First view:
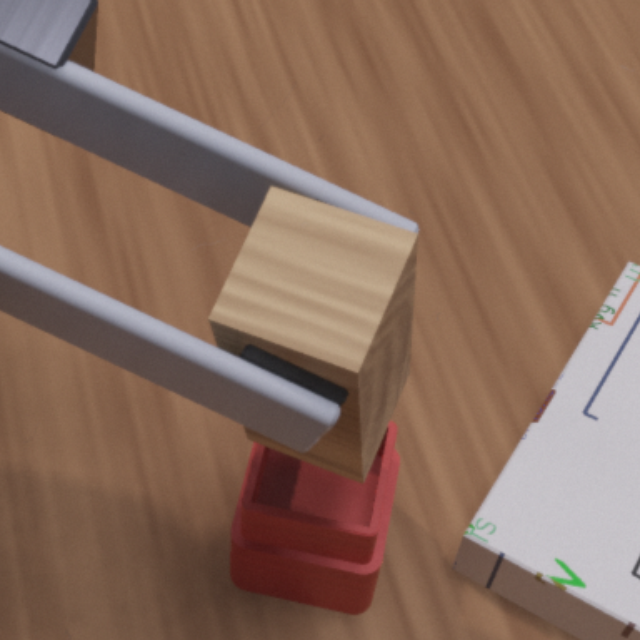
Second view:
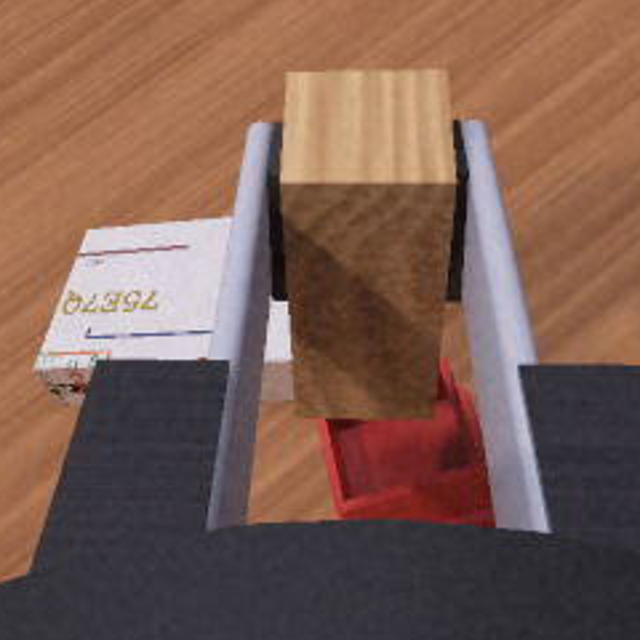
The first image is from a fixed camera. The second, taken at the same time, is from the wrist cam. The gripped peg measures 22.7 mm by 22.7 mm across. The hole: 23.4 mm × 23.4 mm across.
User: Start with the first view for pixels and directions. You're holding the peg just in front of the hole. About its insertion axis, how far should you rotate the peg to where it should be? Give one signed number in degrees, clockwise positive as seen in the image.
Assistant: -12°
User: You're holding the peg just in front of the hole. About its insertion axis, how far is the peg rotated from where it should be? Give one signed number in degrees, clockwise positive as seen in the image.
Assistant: +12°
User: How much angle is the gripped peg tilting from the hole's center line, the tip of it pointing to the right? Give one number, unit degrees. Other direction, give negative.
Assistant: 5
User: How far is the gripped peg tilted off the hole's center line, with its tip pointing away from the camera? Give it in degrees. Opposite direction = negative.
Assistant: 14
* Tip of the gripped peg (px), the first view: (328, 406)
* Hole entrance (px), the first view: (321, 463)
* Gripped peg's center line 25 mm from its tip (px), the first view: (322, 355)
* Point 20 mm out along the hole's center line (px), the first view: (328, 408)
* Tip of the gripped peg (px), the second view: (364, 363)
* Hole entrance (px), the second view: (392, 429)
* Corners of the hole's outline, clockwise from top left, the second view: (321, 398), (437, 362), (470, 463), (343, 501)
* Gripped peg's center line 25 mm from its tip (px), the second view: (365, 267)
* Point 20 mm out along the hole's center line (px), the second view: (364, 365)
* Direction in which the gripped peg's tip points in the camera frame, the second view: [0.07, 0.68, 0.73]
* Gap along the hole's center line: 21 mm
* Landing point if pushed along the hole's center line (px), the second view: (392, 429)
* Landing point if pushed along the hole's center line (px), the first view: (320, 463)
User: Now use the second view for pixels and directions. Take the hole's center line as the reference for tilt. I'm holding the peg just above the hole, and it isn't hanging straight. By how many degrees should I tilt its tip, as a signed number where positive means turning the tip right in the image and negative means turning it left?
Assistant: 14°
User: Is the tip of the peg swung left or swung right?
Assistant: It's swung left.
